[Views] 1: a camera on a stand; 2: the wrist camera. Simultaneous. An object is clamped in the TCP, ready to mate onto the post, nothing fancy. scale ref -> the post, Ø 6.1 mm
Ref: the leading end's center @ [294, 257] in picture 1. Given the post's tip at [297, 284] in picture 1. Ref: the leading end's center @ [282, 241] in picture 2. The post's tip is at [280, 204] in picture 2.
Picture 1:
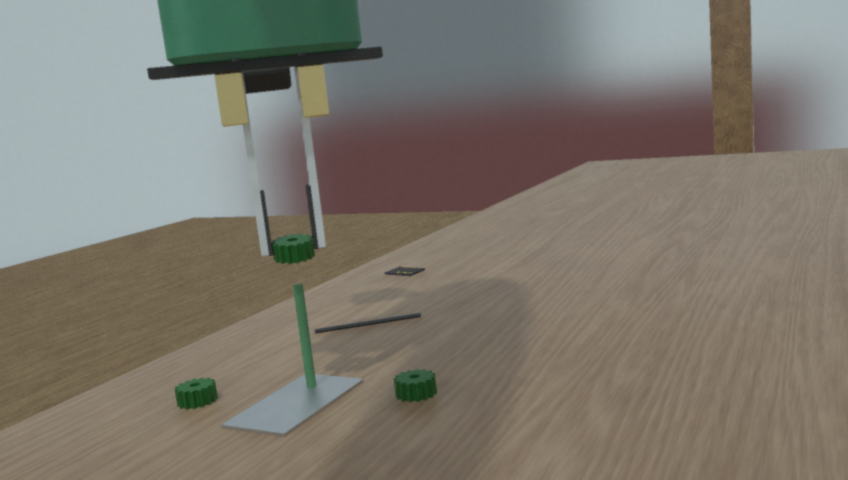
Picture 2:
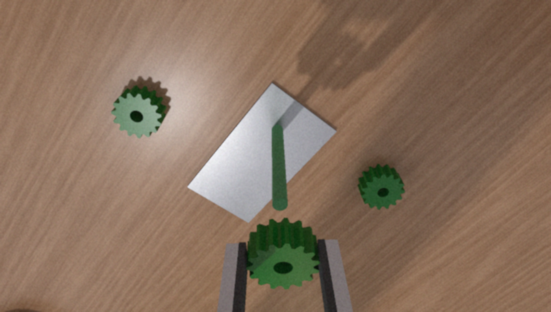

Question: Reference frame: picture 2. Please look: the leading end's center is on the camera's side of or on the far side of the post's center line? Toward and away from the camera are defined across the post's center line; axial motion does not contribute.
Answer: far side

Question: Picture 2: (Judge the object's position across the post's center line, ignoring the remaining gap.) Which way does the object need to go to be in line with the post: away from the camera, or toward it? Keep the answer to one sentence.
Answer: It needs to go toward the camera.

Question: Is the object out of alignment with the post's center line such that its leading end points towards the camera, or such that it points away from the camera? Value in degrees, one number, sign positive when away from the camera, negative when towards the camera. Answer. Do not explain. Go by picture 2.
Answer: -7

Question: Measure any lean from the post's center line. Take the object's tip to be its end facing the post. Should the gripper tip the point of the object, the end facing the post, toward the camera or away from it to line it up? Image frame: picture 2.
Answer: Away from it
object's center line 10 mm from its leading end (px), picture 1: [292, 241]
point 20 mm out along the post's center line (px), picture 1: [293, 251]
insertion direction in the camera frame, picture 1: [0.10, 0.98, 0.18]
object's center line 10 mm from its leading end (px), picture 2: [283, 265]
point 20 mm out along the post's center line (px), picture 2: [281, 240]
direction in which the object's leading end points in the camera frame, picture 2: [-0.02, -0.61, 0.80]
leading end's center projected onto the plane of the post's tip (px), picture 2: [280, 210]
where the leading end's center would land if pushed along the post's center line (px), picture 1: [298, 285]

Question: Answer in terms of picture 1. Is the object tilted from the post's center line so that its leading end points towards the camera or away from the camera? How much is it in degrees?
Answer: 7° away

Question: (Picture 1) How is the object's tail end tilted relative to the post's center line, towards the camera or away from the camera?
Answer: towards
